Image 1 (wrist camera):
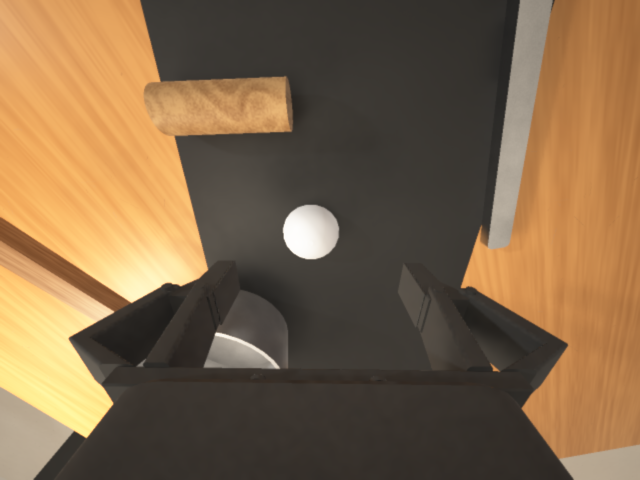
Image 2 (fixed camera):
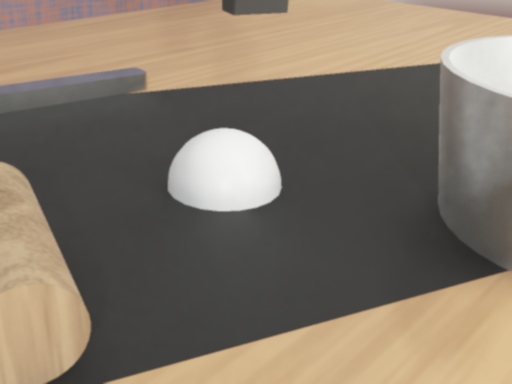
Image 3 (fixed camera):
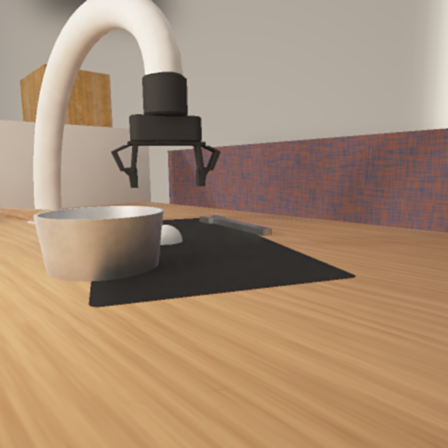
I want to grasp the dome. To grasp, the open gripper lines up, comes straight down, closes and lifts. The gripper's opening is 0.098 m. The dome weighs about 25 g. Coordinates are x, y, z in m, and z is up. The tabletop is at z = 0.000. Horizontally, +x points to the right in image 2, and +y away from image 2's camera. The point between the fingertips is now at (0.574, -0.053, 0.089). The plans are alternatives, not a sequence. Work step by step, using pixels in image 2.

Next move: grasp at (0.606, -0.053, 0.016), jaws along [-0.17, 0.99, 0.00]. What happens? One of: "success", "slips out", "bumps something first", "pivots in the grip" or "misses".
Open fingertips: (253, 119) and (291, 196)
Their height above the table: 0.016 m
Way in: clear.
The fingers overlap it by 0.009 m from their tips.
They meet a corner or a slope.
That's too steep for friction to hold.
Answer: slips out

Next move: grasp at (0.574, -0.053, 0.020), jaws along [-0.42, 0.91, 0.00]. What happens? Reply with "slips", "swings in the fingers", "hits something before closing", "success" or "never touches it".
Open fingertips: (171, 111) and (244, 182)
Their height above the table: 0.020 m
Way in: clear.
The fingers overlap it by 0.007 m from their tips.
They meet a corner or a slope.
That's too steep for friction to hold.
Answer: slips
